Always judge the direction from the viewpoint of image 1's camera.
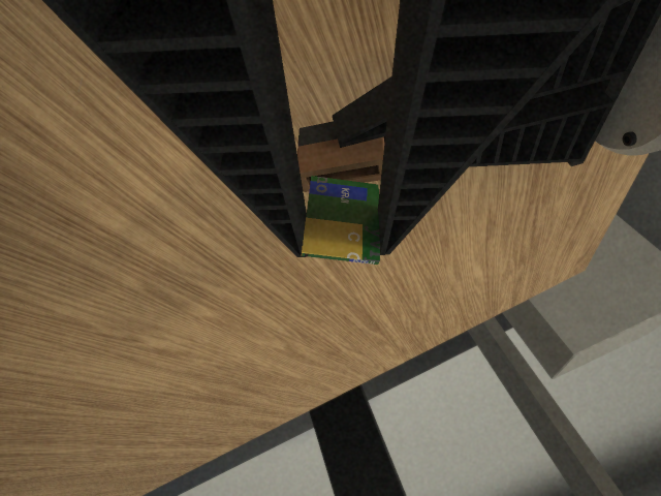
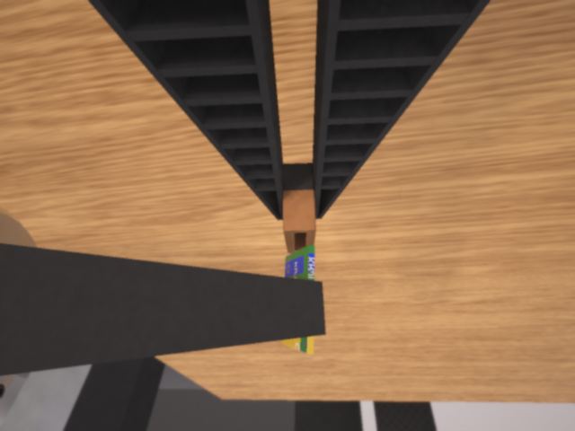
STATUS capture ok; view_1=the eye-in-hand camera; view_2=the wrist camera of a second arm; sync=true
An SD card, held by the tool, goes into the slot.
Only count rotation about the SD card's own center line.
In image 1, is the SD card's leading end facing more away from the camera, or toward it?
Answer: Away

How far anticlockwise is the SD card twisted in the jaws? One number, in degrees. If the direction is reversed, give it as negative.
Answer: -9
